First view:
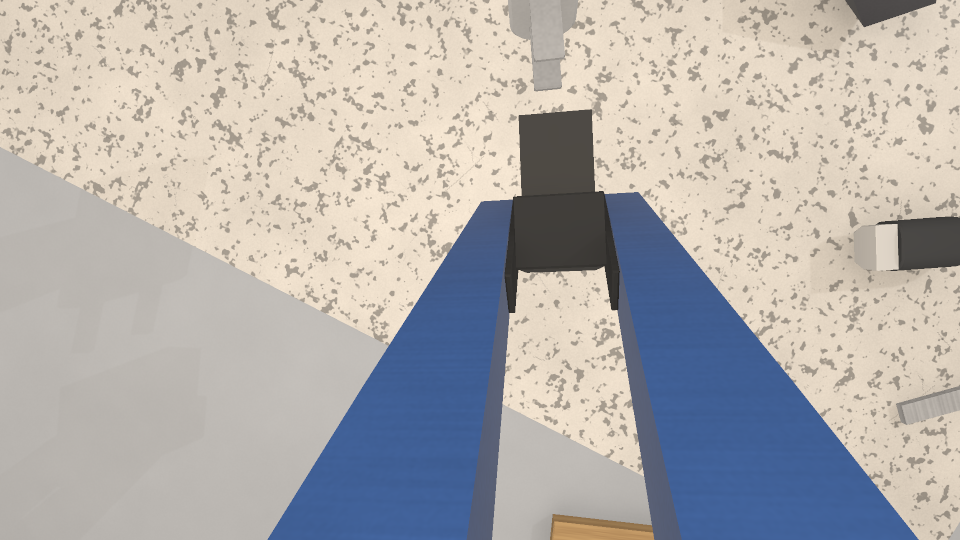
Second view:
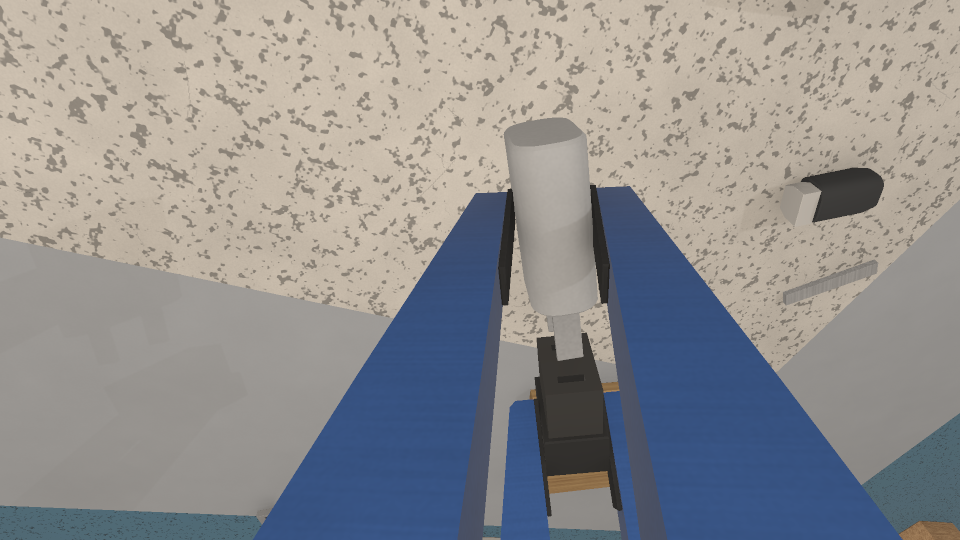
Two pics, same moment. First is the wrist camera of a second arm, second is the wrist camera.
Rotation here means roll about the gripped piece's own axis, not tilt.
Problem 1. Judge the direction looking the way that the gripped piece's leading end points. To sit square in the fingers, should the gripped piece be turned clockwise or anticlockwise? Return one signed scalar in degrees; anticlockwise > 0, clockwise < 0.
-9
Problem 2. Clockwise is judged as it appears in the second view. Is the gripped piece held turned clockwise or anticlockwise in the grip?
anticlockwise
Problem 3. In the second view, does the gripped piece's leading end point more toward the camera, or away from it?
away
